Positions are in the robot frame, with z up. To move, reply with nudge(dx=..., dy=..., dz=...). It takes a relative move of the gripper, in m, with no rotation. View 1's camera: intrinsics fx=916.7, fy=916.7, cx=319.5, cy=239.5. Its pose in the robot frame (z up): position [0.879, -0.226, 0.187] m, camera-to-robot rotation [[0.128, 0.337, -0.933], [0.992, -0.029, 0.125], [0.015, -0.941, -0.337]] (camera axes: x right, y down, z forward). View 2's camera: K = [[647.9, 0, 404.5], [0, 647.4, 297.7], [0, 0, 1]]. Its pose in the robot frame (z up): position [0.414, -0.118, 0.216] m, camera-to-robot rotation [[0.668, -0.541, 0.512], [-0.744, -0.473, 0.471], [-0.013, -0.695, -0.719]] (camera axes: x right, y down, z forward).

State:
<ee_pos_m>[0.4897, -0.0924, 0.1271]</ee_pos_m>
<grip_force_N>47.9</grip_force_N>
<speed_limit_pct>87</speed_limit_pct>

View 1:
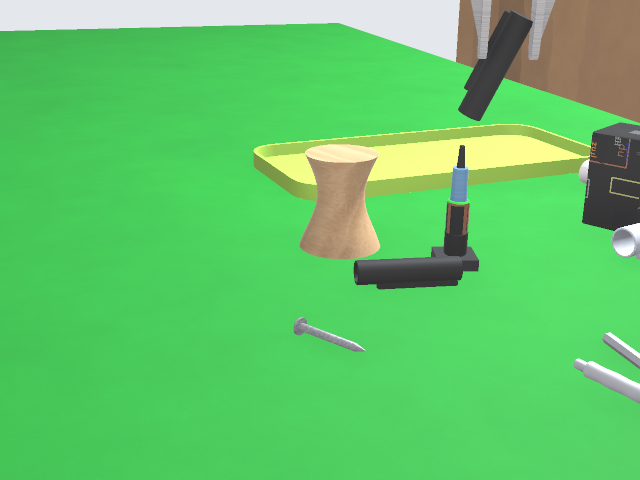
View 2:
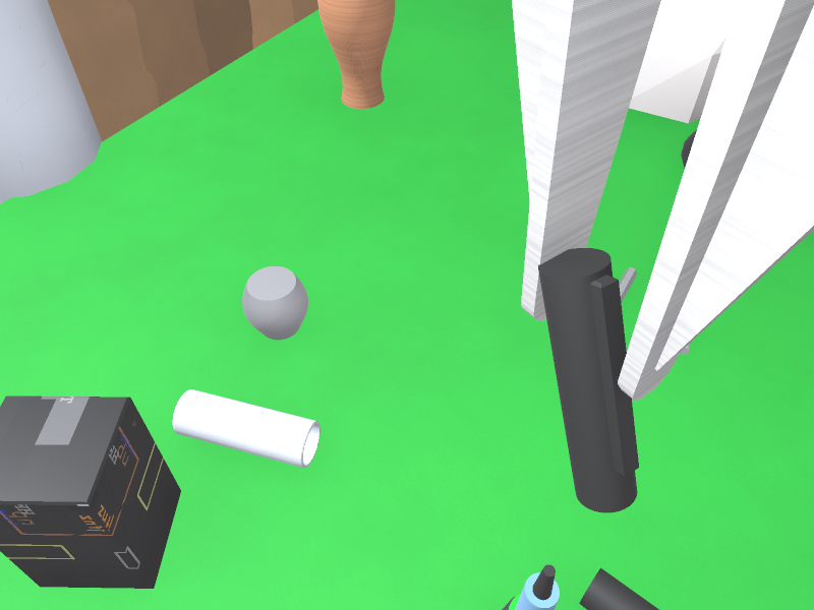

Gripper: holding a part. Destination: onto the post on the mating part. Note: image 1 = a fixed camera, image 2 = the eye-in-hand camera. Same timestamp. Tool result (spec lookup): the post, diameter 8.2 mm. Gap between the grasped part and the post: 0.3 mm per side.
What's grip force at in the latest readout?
47.9 N
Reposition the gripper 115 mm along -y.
nudge(dx=0.0000, dy=-0.1150, dz=0.0000)
